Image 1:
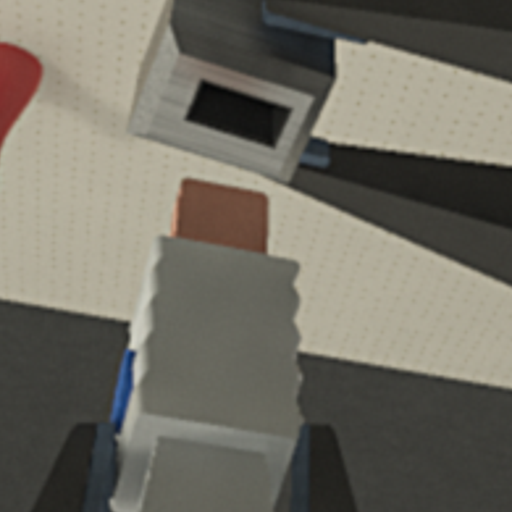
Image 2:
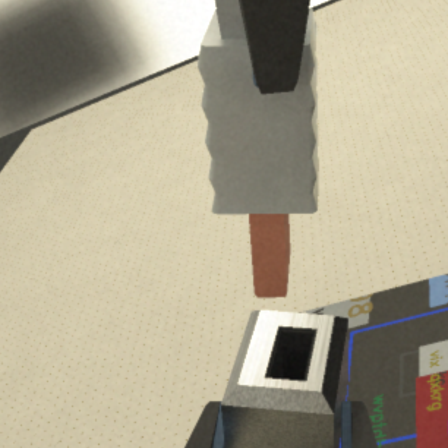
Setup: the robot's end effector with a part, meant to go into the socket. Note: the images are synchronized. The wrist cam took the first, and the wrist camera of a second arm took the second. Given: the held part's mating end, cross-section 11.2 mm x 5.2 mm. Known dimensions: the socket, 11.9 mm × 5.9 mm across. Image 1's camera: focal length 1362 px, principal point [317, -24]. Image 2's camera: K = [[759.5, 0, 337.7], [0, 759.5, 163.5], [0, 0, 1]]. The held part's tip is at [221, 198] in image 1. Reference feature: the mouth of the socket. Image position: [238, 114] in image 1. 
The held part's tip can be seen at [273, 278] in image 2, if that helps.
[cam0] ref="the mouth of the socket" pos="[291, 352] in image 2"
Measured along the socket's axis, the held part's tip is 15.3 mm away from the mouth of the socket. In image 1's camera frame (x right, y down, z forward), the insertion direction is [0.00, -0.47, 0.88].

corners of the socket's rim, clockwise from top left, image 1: [203, 83], [287, 110], [272, 144], [189, 118]
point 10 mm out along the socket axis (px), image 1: [234, 158]
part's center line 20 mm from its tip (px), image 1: [213, 308]
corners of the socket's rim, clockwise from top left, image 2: [281, 328], [313, 330], [303, 378], [268, 375]
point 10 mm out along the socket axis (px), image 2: [290, 307]
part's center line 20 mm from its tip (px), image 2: [267, 174]
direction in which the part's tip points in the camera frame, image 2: [0.00, 0.87, 0.49]
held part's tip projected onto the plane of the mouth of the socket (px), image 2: [276, 348]
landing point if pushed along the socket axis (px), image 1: [227, 128]
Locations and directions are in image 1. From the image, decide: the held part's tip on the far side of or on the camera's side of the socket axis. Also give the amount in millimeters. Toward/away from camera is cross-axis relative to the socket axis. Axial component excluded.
2.5 mm to the far side
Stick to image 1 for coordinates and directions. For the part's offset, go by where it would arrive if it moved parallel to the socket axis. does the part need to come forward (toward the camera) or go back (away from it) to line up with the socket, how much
forward, 2.5 mm
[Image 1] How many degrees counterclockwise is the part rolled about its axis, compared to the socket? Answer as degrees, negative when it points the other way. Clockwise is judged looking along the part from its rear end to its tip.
+7
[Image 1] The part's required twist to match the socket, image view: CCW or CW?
CW
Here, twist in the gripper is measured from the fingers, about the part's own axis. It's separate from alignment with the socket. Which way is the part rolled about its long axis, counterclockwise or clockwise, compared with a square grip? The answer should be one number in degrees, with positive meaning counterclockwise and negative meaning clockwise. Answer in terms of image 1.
-14
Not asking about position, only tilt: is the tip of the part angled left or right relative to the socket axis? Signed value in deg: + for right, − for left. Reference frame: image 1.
-1
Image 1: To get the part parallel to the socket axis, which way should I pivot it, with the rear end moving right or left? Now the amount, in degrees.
1° left
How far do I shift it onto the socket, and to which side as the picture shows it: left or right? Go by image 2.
2.6 mm to the right
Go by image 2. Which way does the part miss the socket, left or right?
left
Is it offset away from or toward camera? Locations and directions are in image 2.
Away
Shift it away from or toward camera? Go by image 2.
Toward
